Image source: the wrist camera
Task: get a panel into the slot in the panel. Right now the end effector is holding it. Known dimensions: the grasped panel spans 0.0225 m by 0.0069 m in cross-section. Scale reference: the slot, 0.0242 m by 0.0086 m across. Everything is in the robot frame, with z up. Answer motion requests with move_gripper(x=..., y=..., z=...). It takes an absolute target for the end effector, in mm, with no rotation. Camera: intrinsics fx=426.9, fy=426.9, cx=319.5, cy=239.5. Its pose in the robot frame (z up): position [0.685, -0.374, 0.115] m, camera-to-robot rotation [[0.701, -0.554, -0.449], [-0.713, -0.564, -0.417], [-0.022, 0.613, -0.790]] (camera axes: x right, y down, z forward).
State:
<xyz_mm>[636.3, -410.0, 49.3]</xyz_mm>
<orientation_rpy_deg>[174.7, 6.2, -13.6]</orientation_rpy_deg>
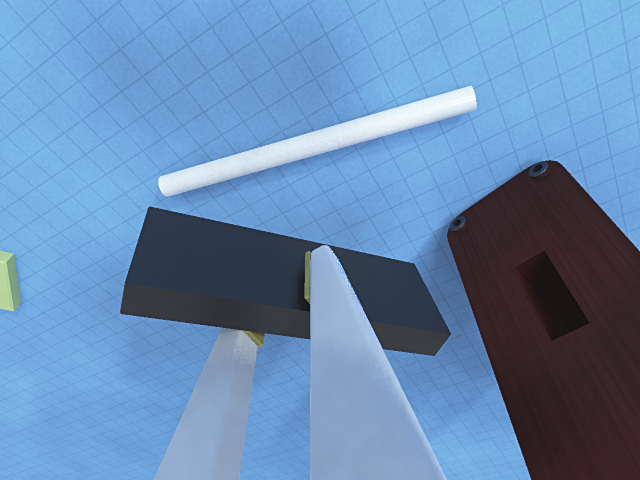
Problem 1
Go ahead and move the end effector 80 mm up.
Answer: move_gripper(x=636.3, y=-410.0, z=129.3)
